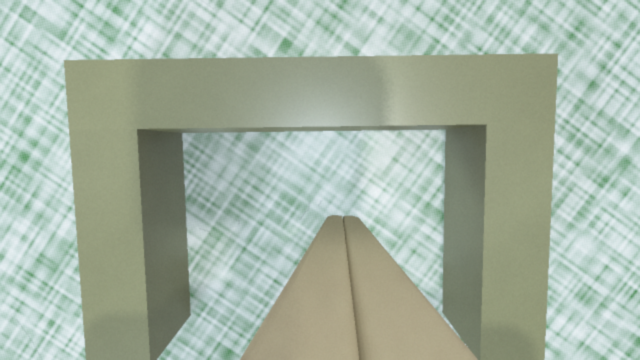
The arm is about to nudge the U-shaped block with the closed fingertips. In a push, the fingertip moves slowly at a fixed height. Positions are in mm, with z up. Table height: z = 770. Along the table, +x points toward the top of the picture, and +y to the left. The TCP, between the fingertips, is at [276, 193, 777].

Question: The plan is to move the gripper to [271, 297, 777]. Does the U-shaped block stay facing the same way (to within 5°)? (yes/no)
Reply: no

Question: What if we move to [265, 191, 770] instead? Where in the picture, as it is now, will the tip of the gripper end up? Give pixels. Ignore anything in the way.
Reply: [345, 244]

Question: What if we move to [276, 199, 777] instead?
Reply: [323, 219]
